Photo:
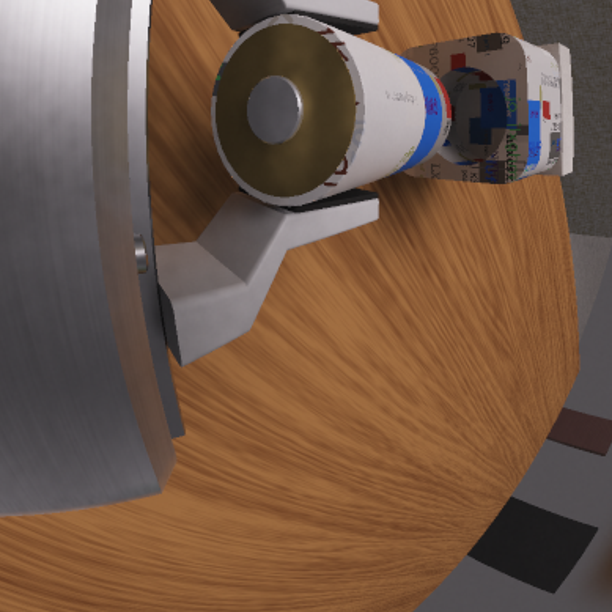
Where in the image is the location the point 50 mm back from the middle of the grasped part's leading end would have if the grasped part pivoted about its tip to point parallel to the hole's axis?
(251, 112)
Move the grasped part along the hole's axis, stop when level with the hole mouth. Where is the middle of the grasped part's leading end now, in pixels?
(445, 115)
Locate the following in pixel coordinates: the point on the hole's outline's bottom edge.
(462, 165)
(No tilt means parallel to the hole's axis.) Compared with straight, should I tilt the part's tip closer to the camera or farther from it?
Closer to the camera.
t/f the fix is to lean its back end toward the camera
false
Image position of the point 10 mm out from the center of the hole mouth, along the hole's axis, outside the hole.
(447, 116)
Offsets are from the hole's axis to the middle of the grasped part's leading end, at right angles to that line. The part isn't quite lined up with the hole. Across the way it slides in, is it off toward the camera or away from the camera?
away
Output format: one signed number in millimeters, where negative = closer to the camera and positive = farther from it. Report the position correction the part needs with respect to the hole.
-8
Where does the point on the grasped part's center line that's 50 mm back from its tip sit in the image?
(311, 111)
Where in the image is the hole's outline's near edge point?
(507, 117)
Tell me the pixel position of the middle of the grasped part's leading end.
(398, 114)
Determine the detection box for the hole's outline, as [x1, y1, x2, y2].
[425, 67, 507, 165]
